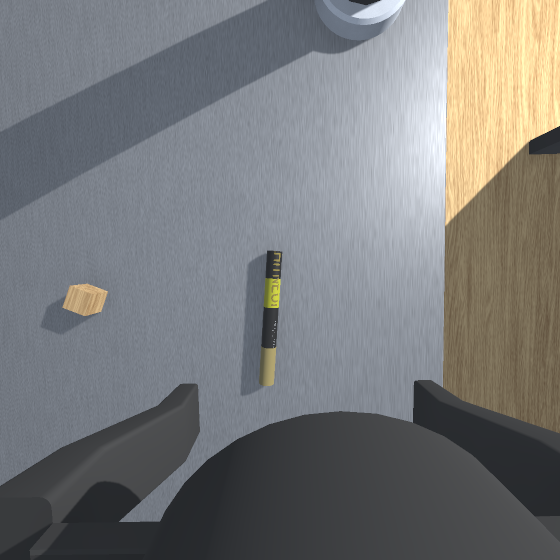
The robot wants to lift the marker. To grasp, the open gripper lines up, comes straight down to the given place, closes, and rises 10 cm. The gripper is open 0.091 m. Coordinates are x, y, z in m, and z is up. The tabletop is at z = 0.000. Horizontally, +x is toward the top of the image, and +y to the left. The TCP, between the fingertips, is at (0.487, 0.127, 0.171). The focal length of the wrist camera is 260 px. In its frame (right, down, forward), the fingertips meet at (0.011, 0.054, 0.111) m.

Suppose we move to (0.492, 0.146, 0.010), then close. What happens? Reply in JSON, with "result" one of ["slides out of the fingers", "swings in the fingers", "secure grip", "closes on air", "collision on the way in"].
{"result": "secure grip"}
